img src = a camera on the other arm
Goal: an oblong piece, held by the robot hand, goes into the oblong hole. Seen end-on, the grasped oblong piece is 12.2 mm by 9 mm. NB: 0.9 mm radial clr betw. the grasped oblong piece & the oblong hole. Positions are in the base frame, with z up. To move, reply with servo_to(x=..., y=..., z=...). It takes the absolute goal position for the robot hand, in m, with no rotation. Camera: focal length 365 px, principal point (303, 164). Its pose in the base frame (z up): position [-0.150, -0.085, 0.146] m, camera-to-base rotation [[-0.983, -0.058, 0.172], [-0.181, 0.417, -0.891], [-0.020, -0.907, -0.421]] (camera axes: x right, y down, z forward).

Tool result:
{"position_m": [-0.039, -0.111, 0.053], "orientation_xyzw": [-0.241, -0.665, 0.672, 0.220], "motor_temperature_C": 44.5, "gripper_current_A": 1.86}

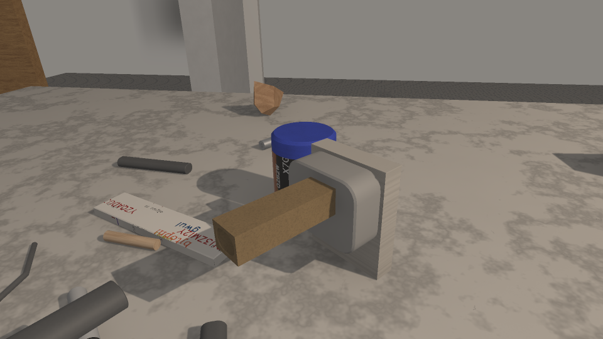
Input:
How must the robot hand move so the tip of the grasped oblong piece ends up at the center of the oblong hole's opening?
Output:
servo_to(x=-0.064, y=-0.145, z=0.053)
